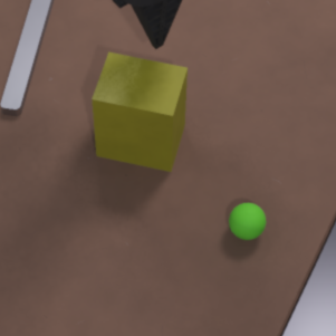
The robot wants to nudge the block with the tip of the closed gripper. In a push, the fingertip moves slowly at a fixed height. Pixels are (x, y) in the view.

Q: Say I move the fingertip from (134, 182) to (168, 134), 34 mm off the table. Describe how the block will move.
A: It slides, and turns counterclockwise by about 40° (seen from above).
